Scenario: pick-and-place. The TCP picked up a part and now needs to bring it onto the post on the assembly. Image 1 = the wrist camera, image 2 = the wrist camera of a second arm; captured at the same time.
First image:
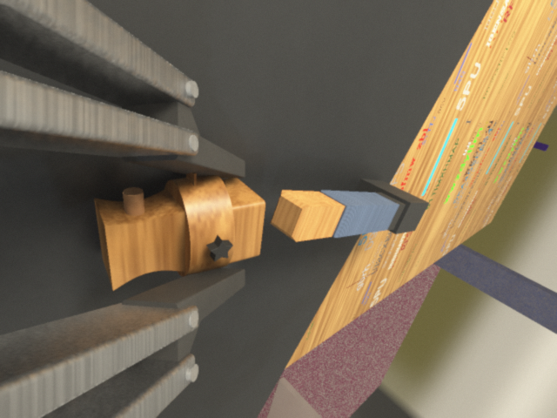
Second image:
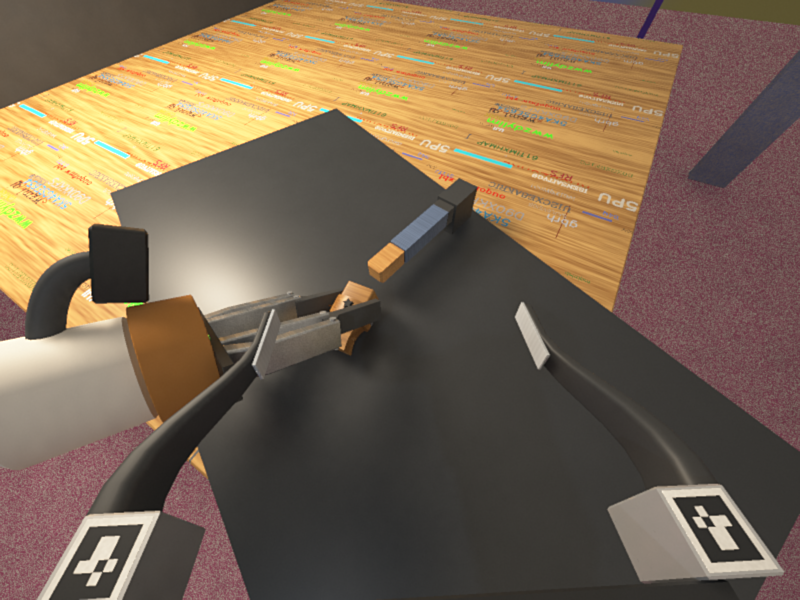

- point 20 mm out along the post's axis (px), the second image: (359, 287)

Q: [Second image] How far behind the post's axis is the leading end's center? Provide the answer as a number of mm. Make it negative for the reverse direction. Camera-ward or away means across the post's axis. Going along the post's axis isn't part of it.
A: 4.9
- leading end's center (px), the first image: (247, 215)

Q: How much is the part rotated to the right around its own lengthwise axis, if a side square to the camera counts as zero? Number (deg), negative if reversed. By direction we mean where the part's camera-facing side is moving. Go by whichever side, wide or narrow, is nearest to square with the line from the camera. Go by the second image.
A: -24.9
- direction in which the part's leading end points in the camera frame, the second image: [0.42, -0.85, 0.30]
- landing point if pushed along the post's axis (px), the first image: (273, 214)

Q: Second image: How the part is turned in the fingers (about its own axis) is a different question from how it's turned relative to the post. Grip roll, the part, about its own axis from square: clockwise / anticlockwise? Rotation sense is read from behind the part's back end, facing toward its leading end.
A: clockwise
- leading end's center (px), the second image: (364, 291)
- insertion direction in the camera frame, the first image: [0.65, -0.02, 0.76]
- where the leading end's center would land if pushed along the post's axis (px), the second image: (377, 280)

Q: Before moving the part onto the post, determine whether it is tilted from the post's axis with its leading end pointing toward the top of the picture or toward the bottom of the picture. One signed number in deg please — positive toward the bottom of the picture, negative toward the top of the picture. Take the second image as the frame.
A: -18.4

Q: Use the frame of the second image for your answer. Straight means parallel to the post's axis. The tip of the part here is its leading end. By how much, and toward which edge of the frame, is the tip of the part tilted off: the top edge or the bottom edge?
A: 18.4° toward the top edge
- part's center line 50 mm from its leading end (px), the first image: (127, 239)
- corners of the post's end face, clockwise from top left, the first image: (280, 195), (302, 208), (291, 236), (271, 221)
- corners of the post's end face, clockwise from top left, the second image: (368, 265), (379, 273), (380, 282), (369, 274)
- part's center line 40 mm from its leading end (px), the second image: (344, 329)
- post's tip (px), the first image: (286, 215)
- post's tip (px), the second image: (374, 273)
